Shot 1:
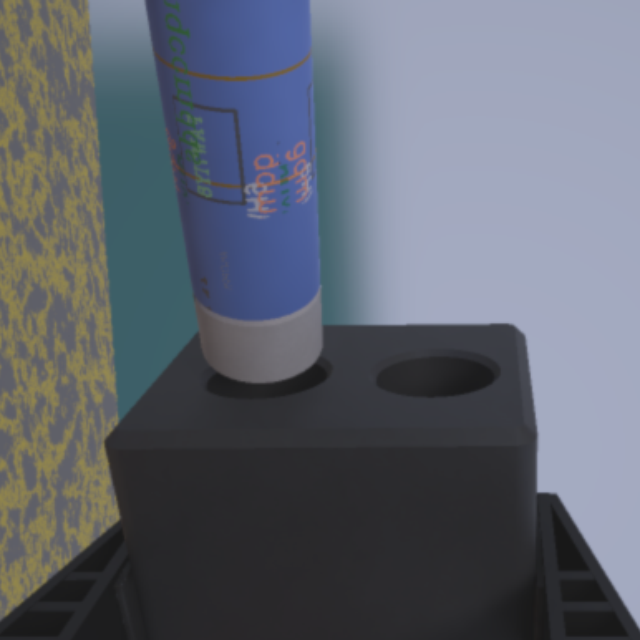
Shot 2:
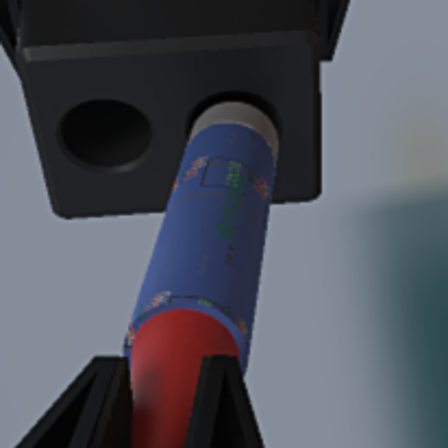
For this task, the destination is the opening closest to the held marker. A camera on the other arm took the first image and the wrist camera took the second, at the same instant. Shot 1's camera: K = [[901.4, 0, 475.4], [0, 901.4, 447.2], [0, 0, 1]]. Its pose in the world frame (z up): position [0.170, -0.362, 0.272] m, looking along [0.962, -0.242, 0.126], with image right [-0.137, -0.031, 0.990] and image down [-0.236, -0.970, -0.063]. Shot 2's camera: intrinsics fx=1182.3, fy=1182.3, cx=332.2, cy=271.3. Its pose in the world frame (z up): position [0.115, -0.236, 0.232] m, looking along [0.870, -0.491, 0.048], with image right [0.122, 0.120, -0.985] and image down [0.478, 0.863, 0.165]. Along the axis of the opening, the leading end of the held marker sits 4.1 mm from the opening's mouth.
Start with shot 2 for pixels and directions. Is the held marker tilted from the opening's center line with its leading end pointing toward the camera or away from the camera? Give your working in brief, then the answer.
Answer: Leading end at (234, 142)
50 mm back along its center line: (209, 253)
If it were straight, that would be at (248, 332)
The difference has a component of 66.8 px toward the camera
At about 3.87 px/mm, that's 66.8 / 3.87 = 17.3 mm
Its tail end leans asin(17.3 / 50) = 20° that way, so its leading end points away from the camera
Final answer: Away
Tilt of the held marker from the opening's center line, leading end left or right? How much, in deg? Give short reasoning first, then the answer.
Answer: Leading end at (234, 142)
50 mm back along its center line: (209, 253)
If it were straight, that would be at (248, 332)
The difference has a component of 32.7 px left
At about 5.89 px/mm, that's 32.7 / 5.89 = 5.6 mm
Its tail end leans asin(5.6 / 50) = 6° that way, so its leading end points right
Final answer: Right, 6 deg
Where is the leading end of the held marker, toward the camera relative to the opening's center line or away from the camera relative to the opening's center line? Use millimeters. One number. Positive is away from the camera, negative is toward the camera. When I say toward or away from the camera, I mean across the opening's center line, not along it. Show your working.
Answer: Shot 2: leading end at (234, 142), opening at (233, 128)
Shot 1: leading end at (263, 347), opening at (266, 373)
Let g be the gap along the axis, d the offset away from shot 2's camera, and s the offset to the right in shot 2
s ≈ 0.0 mm
In shot 2 it looks 2.7 mm out along the axis: 0.65 g + 0.76 d = 2.7
In shot 1 it looks 3.9 mm out along the axis: 0.93 g + 0.34 d + 0.09 s = 3.9
Solving: g = 4.2 mm, d = 0.0 mm
Final answer: 0.0
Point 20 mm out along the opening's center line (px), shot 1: (250, 243)
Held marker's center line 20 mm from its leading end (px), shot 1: (252, 235)
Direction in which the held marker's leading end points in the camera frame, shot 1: [-0.09, 0.68, 0.72]
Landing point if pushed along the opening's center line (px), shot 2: (233, 128)
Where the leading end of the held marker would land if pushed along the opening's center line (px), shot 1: (266, 373)
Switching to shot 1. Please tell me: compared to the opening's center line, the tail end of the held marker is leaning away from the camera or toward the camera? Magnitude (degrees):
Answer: Toward, 21 deg
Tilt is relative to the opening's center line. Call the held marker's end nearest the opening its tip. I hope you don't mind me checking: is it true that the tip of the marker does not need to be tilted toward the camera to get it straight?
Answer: No
